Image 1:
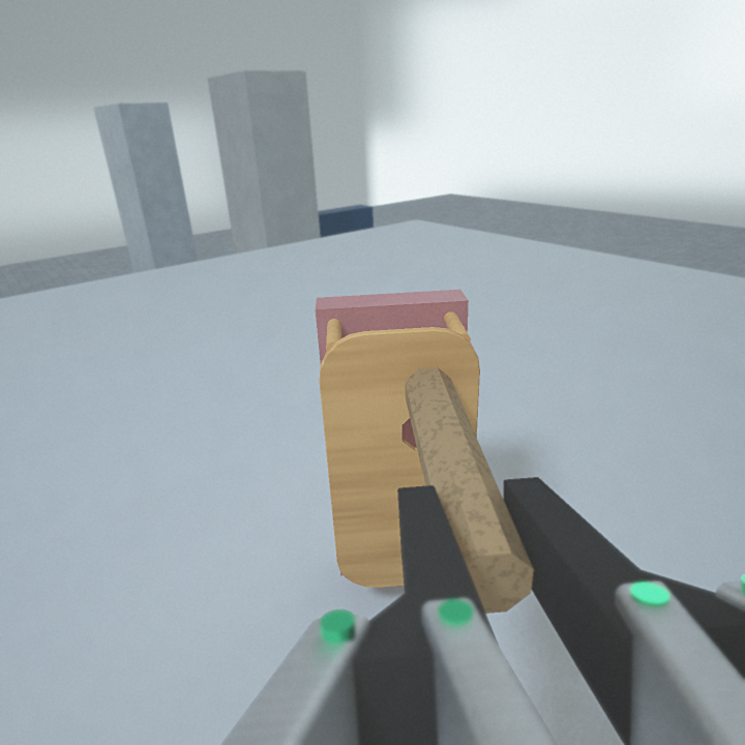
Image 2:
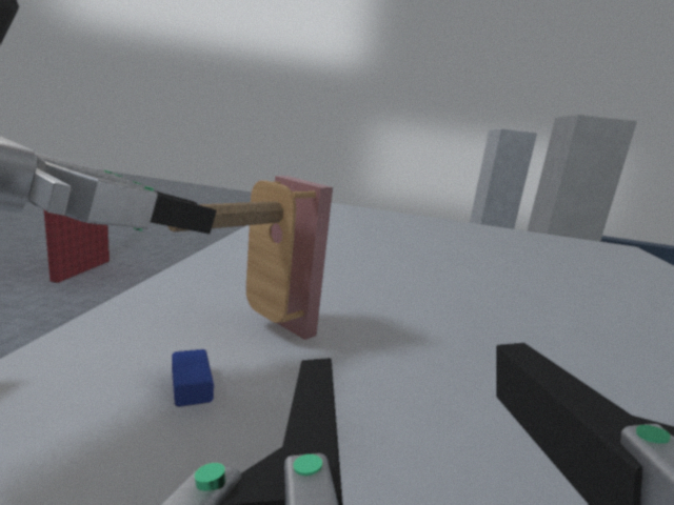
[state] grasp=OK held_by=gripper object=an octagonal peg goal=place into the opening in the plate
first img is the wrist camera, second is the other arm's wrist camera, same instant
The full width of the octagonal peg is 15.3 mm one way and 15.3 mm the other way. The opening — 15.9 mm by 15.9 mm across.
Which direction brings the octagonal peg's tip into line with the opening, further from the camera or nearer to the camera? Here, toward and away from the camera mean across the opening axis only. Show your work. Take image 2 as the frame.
Image 2: tip at [276, 212], opening at [275, 233]
Image 1: tip at [428, 388], opening at [424, 431]
Let g be the gap along the axis, d the offset away from image 2's camera, and s the offset downward in image 2
s ≈ -16.3 mm
In image 2 it looks -3.1 mm out along the axis: 0.79 g + 0.61 d + 0.02 s = -3.1
In image 1 it looks 4.8 mm across the axis (right is positive): -1.0 d + 0.07 s = 4.8
Solving: g = 1.1 mm, d = -5.9 mm
Final answer: further
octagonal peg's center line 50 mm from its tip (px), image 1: [458, 482]
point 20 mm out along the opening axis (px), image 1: [434, 466]
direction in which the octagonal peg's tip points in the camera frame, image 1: [-0.07, -0.43, 0.90]
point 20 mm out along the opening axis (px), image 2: [253, 236]
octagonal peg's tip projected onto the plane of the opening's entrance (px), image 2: [277, 211]
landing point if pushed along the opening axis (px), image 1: [427, 387]

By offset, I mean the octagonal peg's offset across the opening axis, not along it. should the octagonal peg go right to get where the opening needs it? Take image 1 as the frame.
no

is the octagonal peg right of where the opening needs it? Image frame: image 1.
yes
